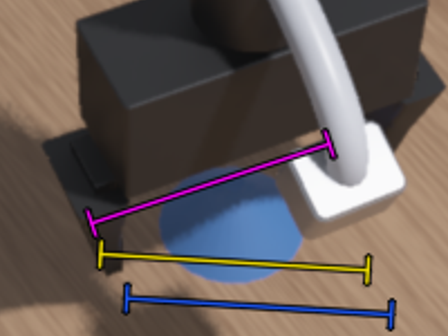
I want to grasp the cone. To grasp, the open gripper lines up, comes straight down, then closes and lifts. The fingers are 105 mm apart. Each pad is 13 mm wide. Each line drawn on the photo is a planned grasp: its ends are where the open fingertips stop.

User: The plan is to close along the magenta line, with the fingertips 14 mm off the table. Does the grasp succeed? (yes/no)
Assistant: no
